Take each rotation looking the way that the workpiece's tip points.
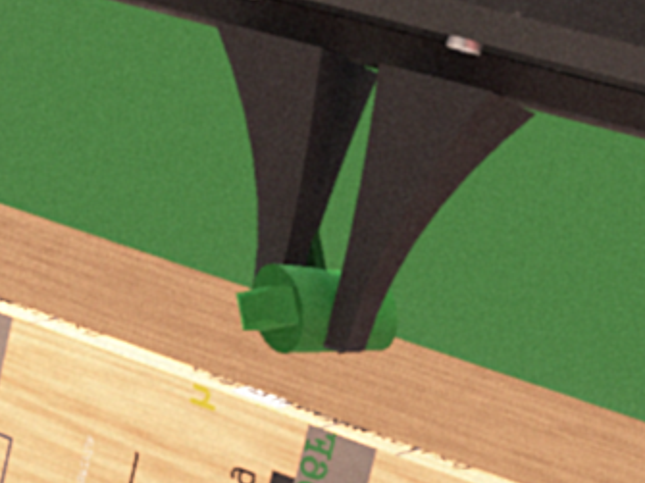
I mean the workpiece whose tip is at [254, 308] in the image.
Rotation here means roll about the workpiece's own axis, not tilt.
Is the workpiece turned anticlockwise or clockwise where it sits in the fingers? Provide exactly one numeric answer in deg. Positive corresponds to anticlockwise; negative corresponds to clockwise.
-27
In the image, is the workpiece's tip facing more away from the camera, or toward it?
Toward
